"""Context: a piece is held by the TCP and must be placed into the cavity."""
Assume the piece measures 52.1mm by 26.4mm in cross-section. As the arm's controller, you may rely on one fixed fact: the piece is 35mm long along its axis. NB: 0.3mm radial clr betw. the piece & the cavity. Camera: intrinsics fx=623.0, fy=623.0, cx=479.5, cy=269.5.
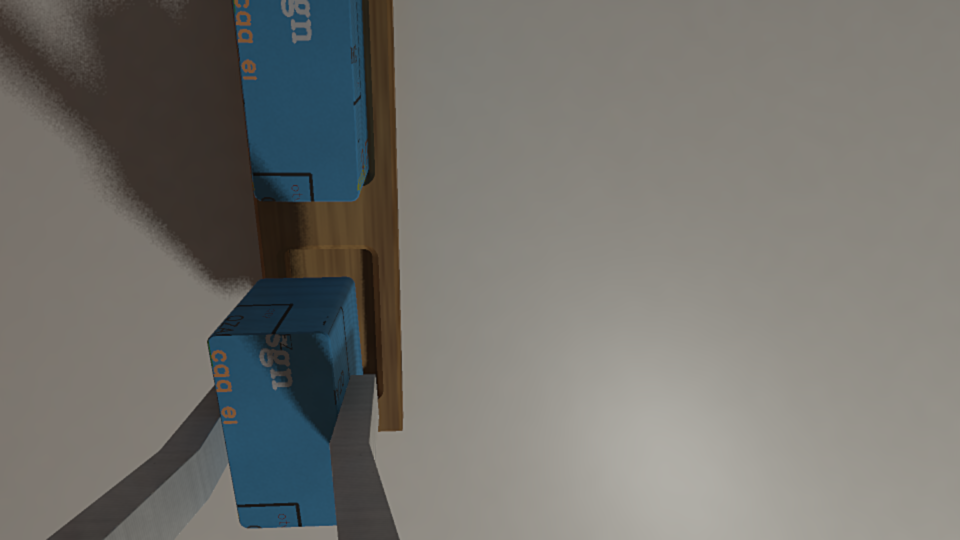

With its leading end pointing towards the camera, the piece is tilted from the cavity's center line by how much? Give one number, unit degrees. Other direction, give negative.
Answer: -0.9
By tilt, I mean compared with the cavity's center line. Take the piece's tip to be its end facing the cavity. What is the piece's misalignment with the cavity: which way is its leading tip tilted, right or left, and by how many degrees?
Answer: Right, 3.7 degrees
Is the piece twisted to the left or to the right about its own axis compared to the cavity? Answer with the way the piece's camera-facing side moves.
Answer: left
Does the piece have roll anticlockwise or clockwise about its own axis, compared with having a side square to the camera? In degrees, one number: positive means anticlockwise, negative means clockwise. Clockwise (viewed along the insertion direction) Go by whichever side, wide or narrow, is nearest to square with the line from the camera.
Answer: 27.2
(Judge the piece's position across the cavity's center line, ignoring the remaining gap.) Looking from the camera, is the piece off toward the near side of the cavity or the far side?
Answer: Near side
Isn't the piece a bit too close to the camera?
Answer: Yes
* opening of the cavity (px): (332, 327)
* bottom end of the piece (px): (315, 364)
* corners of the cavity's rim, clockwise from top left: (282, 251), (371, 251), (377, 396), (296, 398)
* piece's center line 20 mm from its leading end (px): (297, 401)
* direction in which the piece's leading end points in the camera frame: [-0.03, -0.33, 0.94]
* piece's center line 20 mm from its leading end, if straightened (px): (302, 404)
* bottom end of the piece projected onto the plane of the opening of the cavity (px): (328, 320)
